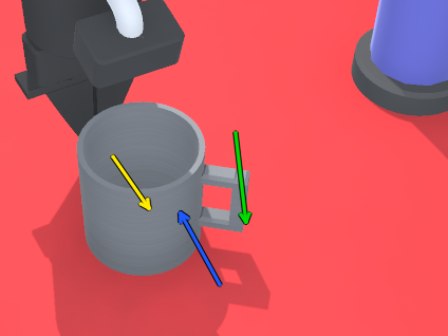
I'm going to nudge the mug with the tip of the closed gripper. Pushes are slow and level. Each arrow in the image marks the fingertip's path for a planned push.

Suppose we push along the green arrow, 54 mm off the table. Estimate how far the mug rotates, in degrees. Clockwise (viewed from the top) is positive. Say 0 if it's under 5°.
32

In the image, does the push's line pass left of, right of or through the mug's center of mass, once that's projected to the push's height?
Right of it

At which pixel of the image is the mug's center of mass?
(151, 197)

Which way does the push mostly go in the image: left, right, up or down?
down

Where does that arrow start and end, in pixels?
From (235, 132) to (246, 222)
